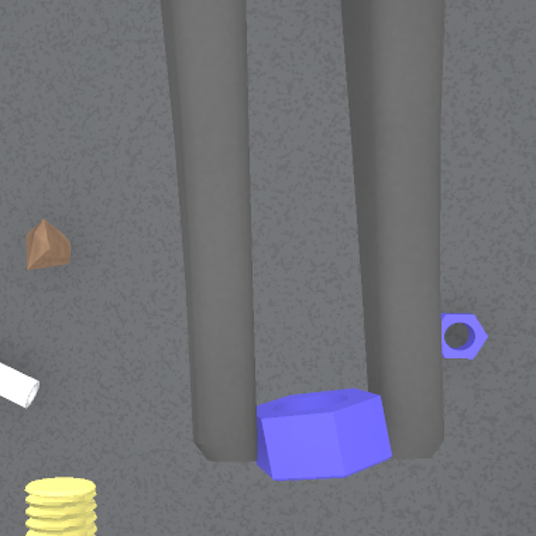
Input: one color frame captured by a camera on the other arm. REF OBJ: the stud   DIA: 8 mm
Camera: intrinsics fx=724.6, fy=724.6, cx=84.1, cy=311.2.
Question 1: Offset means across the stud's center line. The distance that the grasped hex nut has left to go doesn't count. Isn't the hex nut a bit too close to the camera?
No

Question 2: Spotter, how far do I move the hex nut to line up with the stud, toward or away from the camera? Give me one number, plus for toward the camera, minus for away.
+4.9 mm

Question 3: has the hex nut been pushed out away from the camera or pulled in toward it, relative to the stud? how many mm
pushed out away from the camera, 4.9 mm

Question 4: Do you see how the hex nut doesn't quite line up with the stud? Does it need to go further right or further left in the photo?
It needs to go further left.

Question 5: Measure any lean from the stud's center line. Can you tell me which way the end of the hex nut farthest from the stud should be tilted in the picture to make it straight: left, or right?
Right

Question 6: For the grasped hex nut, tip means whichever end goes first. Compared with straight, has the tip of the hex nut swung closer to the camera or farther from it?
farther

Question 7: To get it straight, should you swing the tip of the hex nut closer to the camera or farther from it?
closer

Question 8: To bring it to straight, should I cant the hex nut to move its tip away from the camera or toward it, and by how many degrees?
Tip toward the camera, 3°
